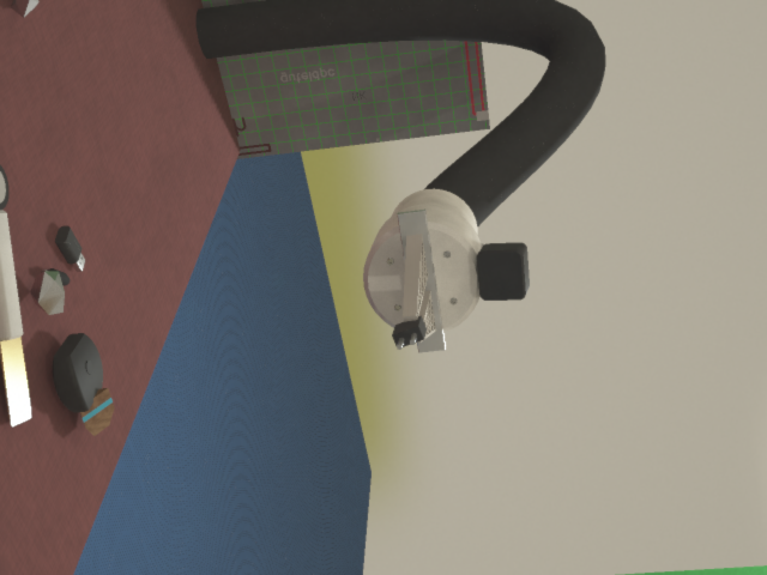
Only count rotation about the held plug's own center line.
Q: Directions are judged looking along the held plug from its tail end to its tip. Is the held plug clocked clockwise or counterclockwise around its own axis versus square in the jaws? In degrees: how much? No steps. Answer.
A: Clockwise, 13.7°
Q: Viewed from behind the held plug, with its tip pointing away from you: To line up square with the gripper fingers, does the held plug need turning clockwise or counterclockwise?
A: Counterclockwise
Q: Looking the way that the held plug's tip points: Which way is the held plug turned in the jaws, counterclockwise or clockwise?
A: Clockwise
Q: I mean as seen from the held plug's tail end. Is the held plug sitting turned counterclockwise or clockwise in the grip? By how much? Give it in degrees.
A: Clockwise, 13.7°
